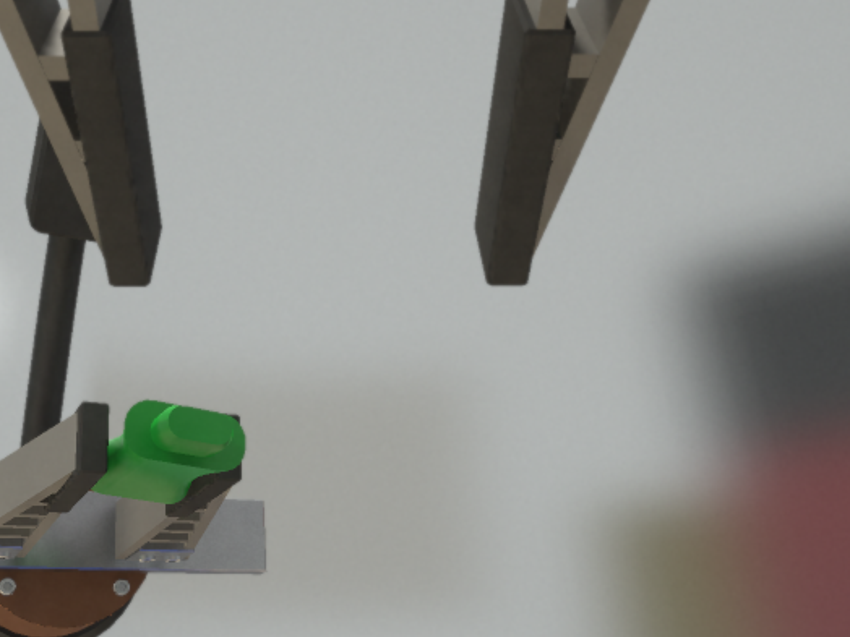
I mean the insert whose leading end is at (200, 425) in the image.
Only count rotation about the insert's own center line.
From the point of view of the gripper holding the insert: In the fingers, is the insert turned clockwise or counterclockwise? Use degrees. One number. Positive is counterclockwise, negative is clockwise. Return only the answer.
+5
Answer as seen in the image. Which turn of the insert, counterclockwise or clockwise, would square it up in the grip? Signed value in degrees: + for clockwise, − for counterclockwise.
-5
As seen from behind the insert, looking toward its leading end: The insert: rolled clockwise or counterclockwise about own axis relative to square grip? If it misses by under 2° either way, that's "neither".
Counterclockwise
